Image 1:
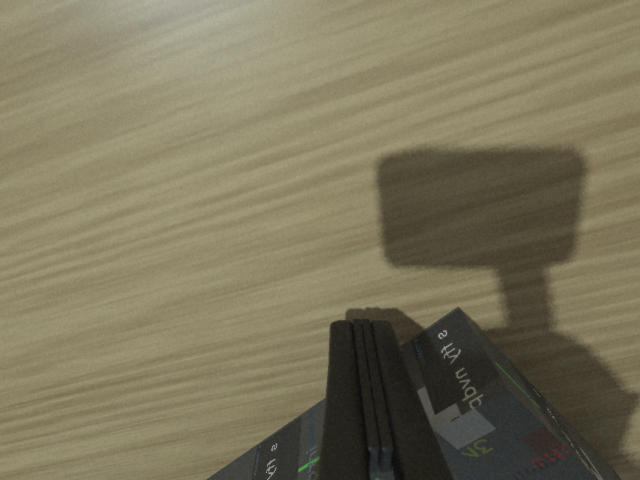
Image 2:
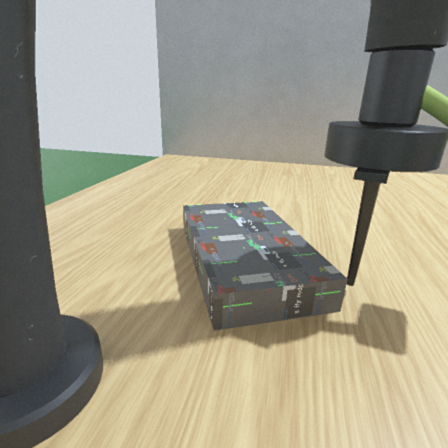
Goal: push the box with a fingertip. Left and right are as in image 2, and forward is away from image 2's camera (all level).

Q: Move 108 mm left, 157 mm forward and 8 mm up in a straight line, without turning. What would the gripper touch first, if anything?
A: The box
